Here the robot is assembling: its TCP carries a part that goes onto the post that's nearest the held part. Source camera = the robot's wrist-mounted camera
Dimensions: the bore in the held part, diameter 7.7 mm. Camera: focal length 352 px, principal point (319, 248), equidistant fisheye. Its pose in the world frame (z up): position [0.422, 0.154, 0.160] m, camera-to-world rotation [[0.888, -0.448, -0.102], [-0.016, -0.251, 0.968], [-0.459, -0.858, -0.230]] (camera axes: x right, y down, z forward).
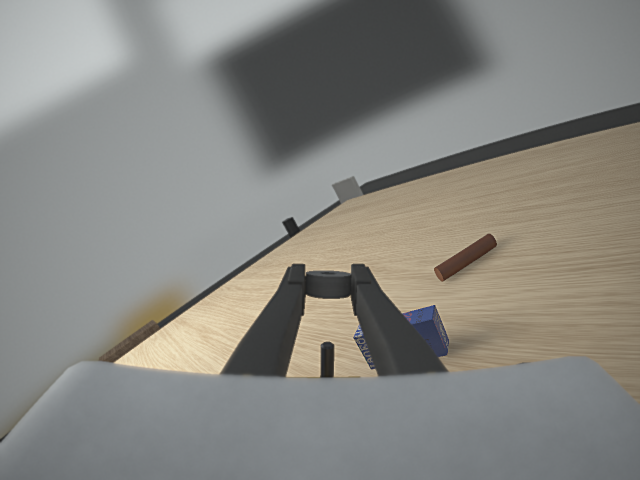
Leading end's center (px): (327, 294)
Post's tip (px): (327, 344)
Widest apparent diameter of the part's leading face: 45 px
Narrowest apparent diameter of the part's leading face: 9 px
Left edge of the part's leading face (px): (305, 293)
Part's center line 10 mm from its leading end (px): (328, 273)
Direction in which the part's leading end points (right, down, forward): [-0.03, 1.00, 0.06]
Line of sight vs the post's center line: 60°
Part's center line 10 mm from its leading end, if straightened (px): (328, 274)
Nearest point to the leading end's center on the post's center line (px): (328, 294)
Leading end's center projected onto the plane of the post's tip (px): (327, 344)
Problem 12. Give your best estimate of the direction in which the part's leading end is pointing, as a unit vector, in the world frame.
[-0.48, -0.19, -0.86]
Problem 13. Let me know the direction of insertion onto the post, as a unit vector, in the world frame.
[-0.46, 0.00, -0.89]
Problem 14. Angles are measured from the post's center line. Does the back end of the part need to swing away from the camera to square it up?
No
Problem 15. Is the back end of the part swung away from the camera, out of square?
Yes
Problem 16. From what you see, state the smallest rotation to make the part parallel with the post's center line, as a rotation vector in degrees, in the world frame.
[10, -2, -5]
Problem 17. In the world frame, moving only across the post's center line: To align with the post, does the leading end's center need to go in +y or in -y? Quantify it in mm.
0 mm
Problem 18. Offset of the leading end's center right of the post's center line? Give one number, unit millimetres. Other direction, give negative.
0
